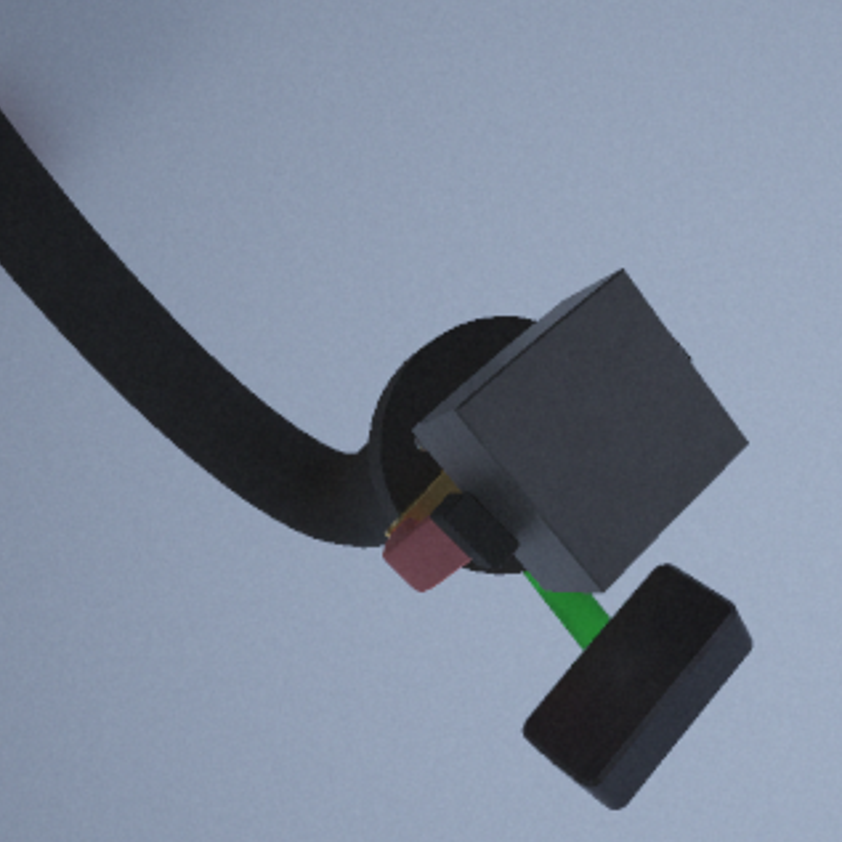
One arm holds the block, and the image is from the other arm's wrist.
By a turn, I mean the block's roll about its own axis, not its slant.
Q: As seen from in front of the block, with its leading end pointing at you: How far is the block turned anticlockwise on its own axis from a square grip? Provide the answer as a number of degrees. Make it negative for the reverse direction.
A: -5

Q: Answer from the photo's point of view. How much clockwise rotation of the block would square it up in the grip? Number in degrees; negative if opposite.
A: -5

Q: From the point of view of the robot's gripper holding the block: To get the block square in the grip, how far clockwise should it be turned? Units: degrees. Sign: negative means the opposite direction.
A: +5
